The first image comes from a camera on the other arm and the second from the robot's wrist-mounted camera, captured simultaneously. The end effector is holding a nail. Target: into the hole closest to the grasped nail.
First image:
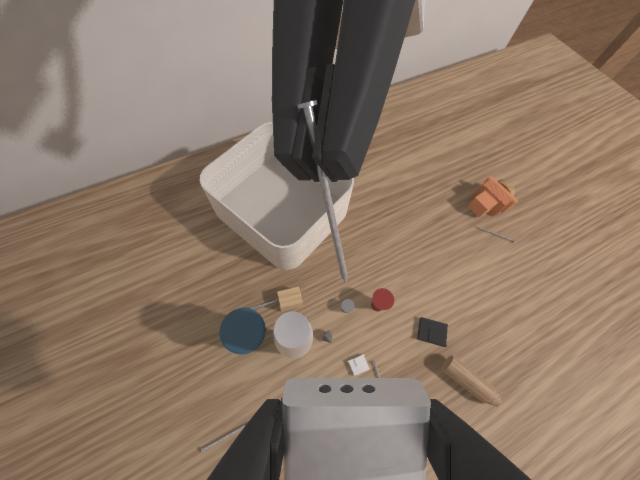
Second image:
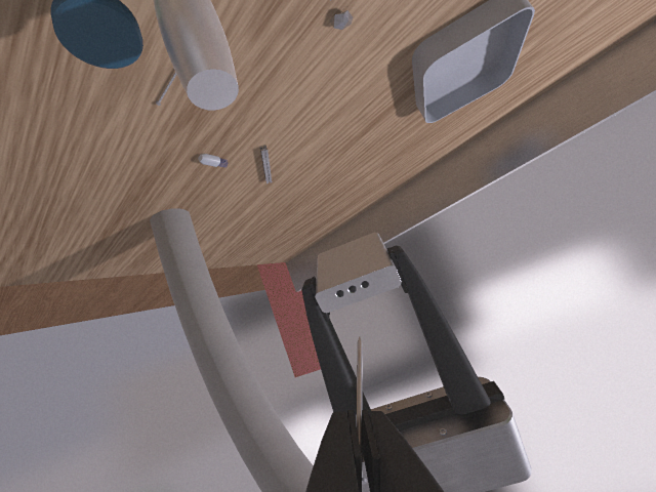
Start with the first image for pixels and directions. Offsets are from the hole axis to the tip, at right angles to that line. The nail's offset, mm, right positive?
-1 mm
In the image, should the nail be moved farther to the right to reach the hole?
Yes
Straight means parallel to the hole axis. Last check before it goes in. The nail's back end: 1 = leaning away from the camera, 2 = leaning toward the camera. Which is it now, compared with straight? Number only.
2
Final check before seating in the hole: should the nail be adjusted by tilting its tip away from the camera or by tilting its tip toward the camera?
It should be adjusted by tilting its tip 18° toward the camera.
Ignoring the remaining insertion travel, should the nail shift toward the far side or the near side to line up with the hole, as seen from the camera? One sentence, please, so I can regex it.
It should shift toward the far side.
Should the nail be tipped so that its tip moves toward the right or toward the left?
Its tip should move toward the left.
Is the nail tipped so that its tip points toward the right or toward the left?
Its tip points toward the right.
